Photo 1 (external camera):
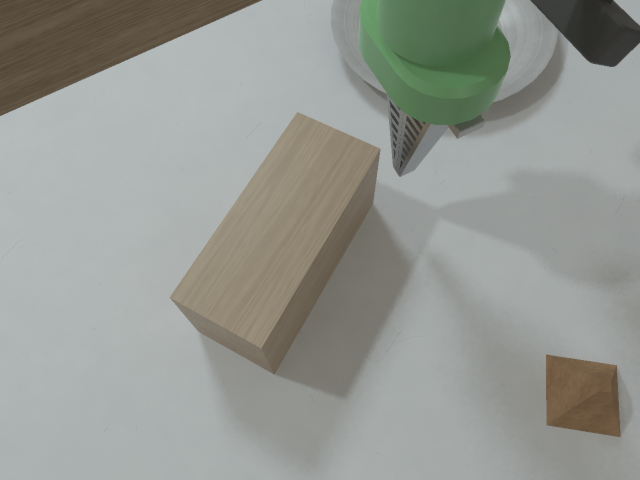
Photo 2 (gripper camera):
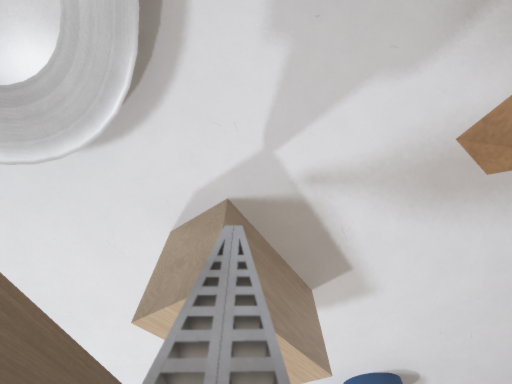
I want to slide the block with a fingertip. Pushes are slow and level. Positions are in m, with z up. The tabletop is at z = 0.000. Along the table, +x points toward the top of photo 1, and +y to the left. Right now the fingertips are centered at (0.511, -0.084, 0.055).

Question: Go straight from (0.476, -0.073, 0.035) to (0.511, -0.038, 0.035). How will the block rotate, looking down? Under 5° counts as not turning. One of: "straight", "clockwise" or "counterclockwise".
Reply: counterclockwise
